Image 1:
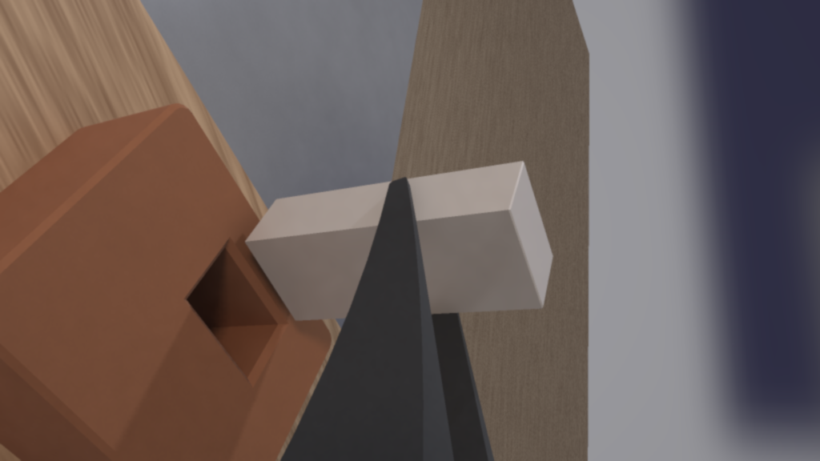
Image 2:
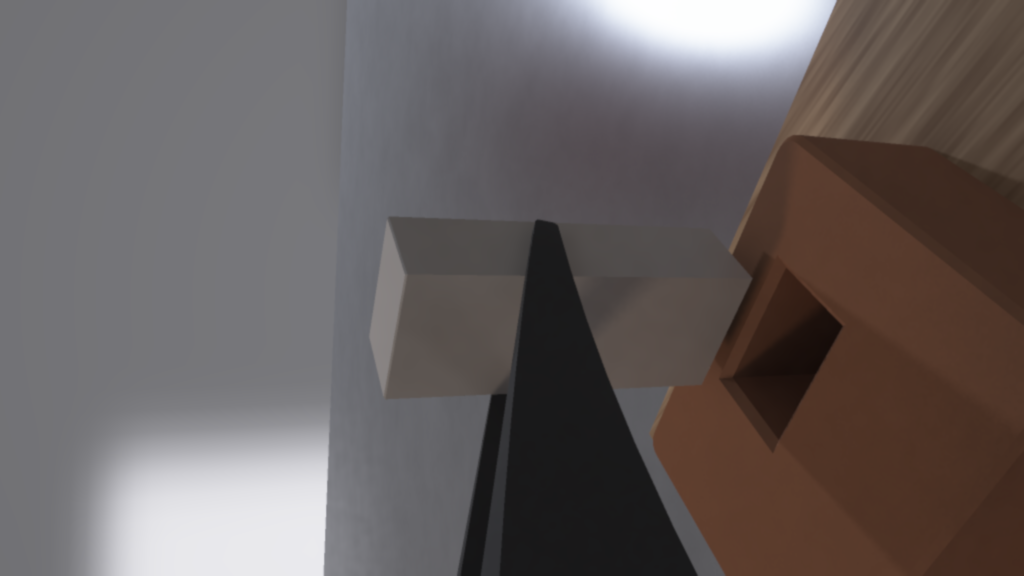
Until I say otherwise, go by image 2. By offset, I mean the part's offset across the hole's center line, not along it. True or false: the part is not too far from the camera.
False
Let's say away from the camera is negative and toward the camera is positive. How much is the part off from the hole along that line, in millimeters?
-16.5 mm
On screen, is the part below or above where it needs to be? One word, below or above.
above
